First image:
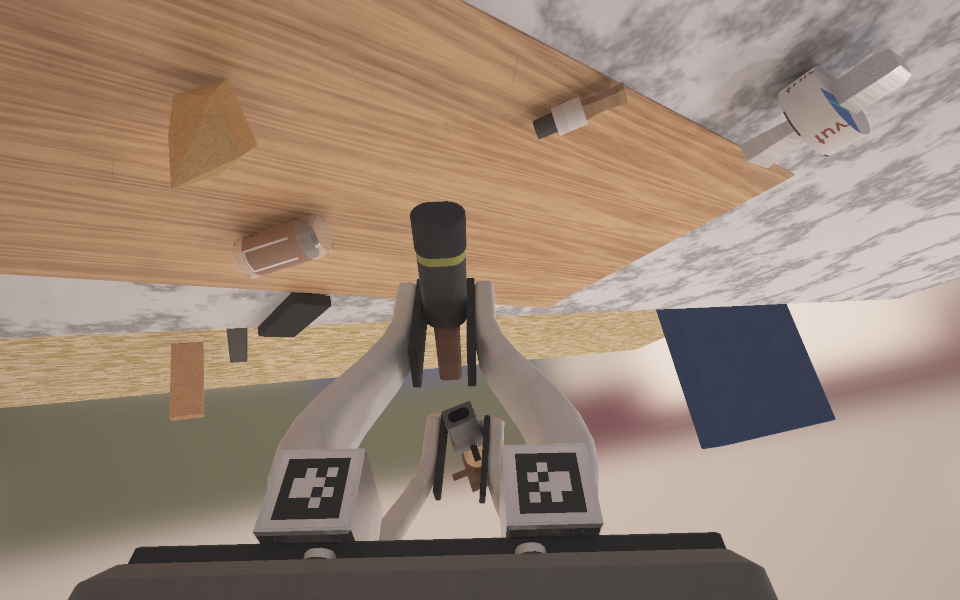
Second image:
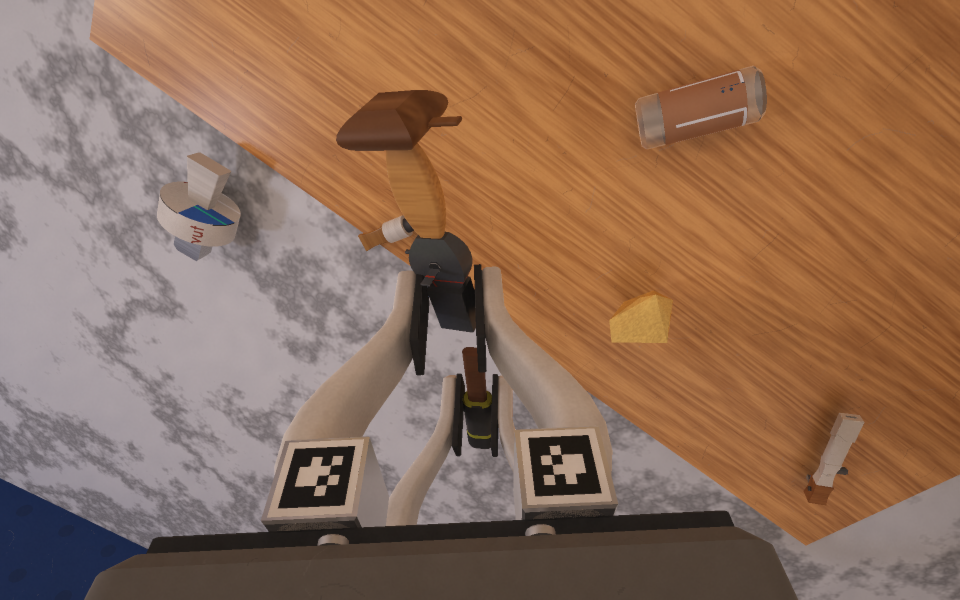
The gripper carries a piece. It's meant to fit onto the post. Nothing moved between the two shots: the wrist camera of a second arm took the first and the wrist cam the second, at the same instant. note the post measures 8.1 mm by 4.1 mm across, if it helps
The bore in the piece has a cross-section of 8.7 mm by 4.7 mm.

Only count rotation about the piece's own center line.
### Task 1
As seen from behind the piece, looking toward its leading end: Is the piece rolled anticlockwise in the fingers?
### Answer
no
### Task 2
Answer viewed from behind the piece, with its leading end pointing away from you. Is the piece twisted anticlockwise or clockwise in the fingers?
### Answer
clockwise
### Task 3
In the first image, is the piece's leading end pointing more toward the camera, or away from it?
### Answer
toward
